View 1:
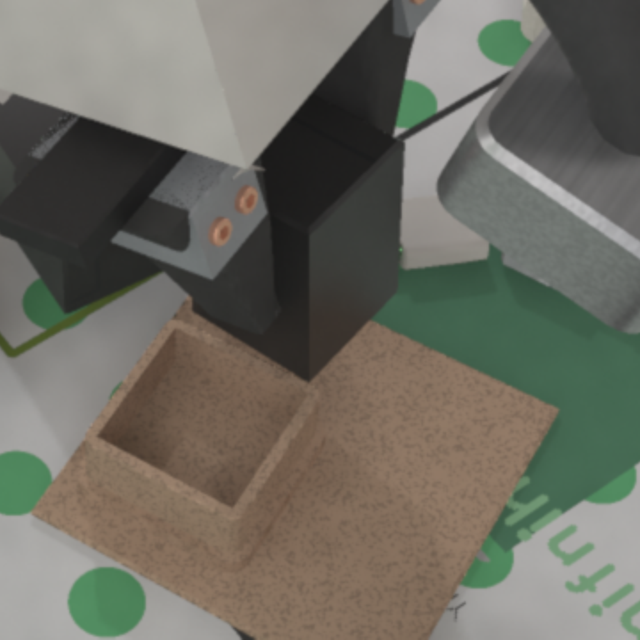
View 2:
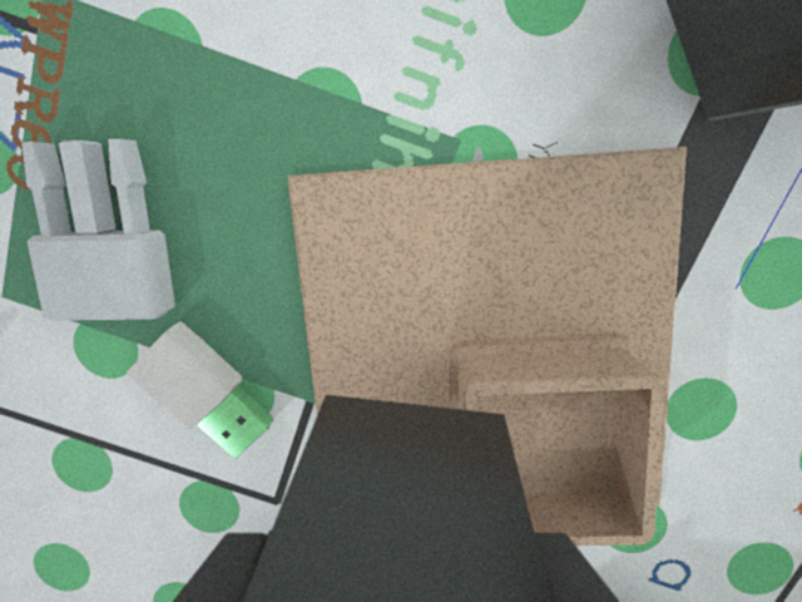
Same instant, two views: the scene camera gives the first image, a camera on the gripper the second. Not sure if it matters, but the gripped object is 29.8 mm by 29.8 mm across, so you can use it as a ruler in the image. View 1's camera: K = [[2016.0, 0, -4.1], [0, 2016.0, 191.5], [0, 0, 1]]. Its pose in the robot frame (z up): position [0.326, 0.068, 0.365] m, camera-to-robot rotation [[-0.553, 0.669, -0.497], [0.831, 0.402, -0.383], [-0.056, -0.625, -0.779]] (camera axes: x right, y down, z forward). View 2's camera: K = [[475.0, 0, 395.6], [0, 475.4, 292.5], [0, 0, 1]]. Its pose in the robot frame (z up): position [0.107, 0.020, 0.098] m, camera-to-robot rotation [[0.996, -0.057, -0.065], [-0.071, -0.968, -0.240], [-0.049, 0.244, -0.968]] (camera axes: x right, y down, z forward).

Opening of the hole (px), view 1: (203, 414)
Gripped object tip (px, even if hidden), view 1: (294, 304)
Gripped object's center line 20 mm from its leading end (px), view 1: (294, 240)
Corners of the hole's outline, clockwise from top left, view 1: (175, 327), (309, 393), (232, 508), (96, 436)
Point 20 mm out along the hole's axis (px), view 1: (205, 359)
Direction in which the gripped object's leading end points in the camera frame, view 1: [0.11, 0.68, 0.73]
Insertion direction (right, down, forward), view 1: [0.06, 0.62, 0.78]
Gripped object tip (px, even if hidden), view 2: (406, 473)
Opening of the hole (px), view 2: (562, 467)
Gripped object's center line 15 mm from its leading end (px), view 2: (401, 542)
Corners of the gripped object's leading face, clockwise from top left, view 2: (331, 396), (497, 414), (474, 543), (326, 525)
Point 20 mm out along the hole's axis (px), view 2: (600, 548)
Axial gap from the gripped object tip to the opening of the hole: 6.8 mm
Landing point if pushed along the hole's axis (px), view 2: (407, 451)
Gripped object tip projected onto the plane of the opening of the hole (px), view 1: (292, 323)

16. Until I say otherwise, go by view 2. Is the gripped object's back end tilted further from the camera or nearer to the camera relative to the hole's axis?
Further

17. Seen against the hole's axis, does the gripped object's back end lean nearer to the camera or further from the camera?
Further

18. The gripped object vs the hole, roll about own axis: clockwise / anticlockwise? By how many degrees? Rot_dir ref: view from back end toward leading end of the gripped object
9° clockwise

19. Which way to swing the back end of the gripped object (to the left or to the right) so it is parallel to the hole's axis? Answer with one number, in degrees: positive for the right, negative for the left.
2

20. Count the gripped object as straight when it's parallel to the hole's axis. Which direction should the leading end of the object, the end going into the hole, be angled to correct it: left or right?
left

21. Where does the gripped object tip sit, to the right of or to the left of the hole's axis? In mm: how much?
28.0 mm left

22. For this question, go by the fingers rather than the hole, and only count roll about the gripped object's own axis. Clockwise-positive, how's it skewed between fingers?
+5°

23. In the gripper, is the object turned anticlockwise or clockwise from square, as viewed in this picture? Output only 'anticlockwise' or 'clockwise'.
clockwise

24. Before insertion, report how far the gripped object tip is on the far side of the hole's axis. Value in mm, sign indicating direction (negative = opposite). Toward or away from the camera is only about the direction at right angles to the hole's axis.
-9.5

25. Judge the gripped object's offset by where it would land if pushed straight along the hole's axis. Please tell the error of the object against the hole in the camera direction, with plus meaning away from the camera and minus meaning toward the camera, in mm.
-9.5 mm
